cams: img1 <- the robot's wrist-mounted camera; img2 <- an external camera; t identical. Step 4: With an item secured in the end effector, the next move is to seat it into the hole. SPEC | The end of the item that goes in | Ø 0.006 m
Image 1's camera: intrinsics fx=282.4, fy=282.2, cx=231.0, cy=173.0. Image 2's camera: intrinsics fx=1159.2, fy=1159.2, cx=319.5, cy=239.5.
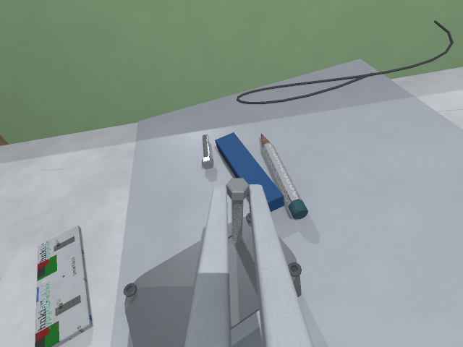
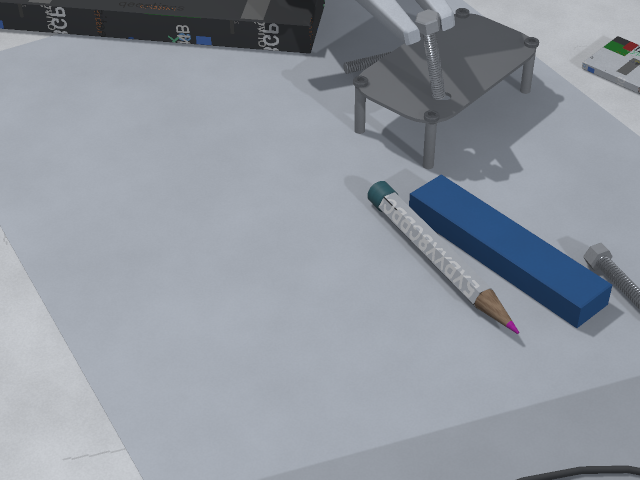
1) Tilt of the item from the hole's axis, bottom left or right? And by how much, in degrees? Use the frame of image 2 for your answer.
10° right

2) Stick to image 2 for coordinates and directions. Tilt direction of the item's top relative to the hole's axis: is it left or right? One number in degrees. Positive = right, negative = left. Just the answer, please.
-10

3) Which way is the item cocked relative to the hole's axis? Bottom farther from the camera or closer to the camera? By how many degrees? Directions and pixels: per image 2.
6° farther

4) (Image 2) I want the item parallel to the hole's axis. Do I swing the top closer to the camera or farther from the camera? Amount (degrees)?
6° farther

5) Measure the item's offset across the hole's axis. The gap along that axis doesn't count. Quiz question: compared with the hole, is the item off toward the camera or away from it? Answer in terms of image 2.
Toward it

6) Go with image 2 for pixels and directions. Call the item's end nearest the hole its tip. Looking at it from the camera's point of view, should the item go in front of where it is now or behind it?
behind
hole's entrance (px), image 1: [232, 239]
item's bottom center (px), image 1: [236, 238]
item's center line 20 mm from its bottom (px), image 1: [237, 216]
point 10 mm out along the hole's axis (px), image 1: [229, 229]
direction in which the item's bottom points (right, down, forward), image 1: [0.00, 0.73, 0.68]
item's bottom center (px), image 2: [439, 96]
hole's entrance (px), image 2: [444, 96]
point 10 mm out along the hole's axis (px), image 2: [445, 77]
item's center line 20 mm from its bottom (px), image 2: [433, 60]
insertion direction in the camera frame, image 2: [0.01, 0.74, 0.67]
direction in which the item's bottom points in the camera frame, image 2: [0.19, 0.67, 0.71]
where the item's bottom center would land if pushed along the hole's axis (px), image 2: [439, 97]
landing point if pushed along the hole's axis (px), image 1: [237, 238]
